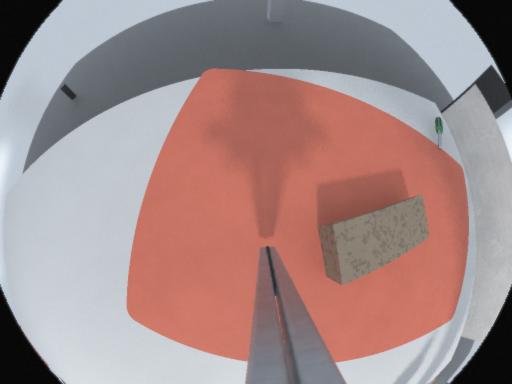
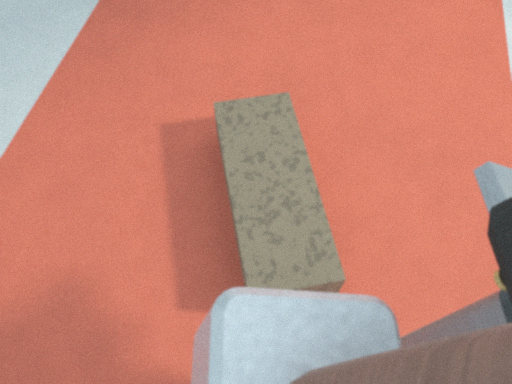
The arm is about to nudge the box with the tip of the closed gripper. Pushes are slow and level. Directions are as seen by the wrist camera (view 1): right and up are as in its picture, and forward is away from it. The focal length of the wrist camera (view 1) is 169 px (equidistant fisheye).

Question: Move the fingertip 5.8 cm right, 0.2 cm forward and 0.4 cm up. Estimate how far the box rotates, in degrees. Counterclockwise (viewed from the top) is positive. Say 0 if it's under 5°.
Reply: 0
